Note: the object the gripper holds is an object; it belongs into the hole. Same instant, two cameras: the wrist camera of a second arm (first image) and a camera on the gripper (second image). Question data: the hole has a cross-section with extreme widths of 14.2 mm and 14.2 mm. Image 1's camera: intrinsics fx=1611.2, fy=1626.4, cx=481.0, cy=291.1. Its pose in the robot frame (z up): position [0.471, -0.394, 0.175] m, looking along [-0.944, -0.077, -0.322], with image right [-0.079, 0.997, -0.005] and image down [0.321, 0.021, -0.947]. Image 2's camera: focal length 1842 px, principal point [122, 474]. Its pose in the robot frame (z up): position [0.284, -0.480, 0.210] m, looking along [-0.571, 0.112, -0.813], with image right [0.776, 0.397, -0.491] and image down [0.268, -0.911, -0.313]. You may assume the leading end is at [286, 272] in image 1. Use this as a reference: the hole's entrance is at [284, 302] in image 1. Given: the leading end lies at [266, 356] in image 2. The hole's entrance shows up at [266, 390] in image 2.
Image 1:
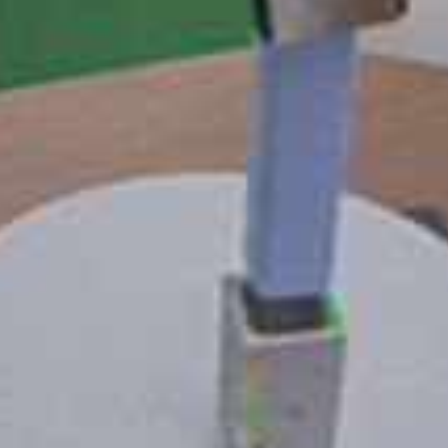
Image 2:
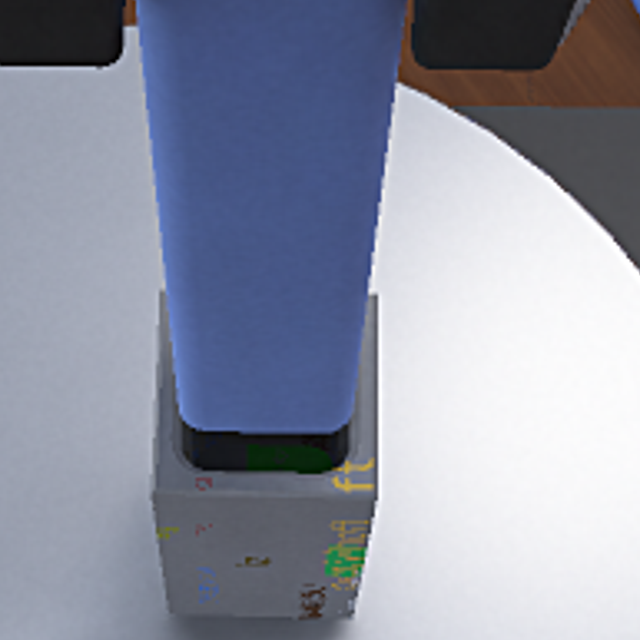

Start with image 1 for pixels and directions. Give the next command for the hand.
It's lined up and straight, so guide it straight in.

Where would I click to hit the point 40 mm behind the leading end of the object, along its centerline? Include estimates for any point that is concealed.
[301, 86]

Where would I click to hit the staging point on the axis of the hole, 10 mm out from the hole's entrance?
[288, 261]

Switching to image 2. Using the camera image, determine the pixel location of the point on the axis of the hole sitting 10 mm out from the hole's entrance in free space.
[267, 342]

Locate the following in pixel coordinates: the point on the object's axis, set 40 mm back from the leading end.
[270, 89]

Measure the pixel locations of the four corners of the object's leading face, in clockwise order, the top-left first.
[195, 288], [341, 290], [340, 426], [190, 423]

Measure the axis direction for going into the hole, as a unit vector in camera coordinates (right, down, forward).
[0.06, 0.34, 0.94]

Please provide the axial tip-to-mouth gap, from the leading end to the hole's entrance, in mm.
7.3 mm

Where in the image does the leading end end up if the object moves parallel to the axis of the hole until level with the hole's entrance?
[265, 390]

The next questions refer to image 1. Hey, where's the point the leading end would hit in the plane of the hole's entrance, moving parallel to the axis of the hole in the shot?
[284, 302]
